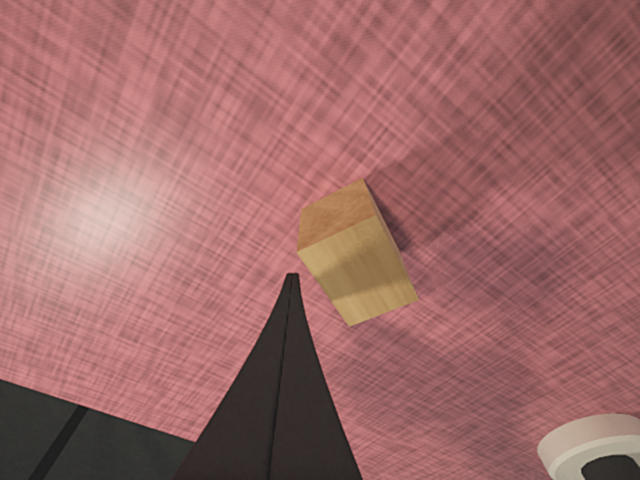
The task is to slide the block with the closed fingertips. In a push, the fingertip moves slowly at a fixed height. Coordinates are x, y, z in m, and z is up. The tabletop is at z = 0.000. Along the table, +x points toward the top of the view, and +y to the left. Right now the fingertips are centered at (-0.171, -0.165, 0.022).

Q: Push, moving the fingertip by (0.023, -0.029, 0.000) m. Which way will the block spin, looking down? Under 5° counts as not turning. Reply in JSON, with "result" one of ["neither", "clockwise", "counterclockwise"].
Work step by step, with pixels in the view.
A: The push goes from (293, 277) to (353, 237).
In the view, it goes mostly right.
The center of mass is at (356, 251).
The push's line passes above the center of mass.
Pushing right, above the center of mass, turns it clockwise.
Answer: {"result": "clockwise"}
